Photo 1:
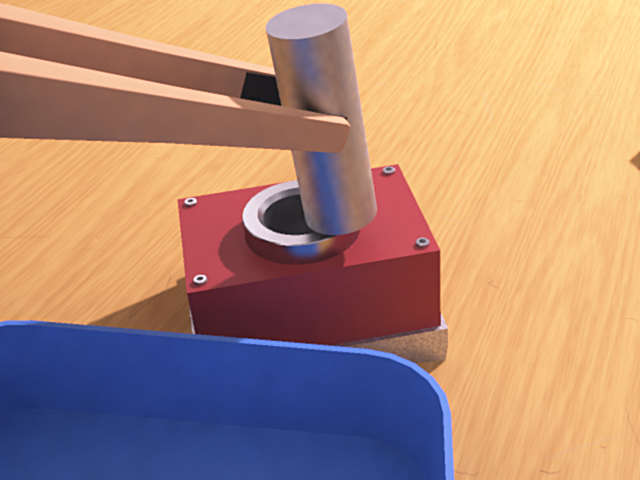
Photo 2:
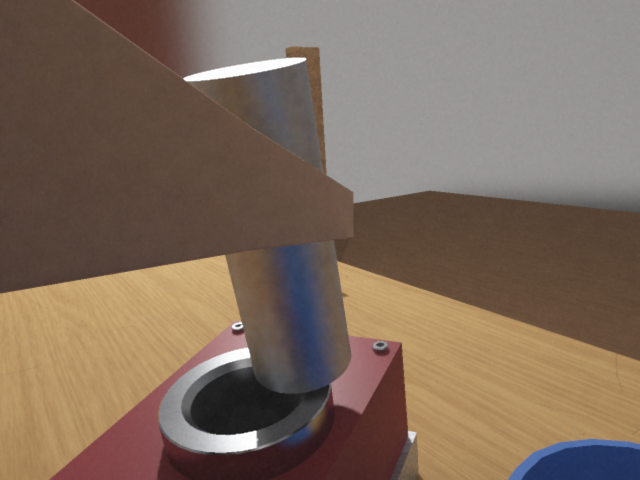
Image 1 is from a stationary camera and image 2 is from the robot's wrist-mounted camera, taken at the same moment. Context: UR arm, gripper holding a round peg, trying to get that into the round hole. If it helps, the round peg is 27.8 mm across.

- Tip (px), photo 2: (302, 359)
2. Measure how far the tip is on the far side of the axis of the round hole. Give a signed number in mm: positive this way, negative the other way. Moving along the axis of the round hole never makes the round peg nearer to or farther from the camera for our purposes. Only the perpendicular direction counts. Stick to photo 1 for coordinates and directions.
-8.4
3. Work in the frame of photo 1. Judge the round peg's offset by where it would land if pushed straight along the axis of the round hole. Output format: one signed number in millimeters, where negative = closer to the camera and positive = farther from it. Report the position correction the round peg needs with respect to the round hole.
8.4
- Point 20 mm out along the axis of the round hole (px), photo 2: (233, 325)
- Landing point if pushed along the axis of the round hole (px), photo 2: (303, 367)
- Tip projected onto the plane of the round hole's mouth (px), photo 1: (341, 218)
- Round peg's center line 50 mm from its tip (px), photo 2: (269, 193)
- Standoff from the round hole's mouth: 2.4 mm
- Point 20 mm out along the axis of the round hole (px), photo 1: (295, 166)
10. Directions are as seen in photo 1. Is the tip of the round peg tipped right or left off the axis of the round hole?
Right
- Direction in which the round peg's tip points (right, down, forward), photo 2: [0.15, 0.91, 0.39]
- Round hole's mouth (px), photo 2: (245, 391)
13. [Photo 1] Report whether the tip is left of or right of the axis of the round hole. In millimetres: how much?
Right, 15.6 mm
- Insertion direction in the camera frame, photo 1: [0.08, 0.81, 0.58]
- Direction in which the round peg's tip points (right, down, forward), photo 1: [0.16, 0.80, 0.58]
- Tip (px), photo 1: (341, 213)
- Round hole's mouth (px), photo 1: (300, 210)
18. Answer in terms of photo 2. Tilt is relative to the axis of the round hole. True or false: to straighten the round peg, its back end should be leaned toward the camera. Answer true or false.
false
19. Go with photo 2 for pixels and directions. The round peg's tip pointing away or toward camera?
away
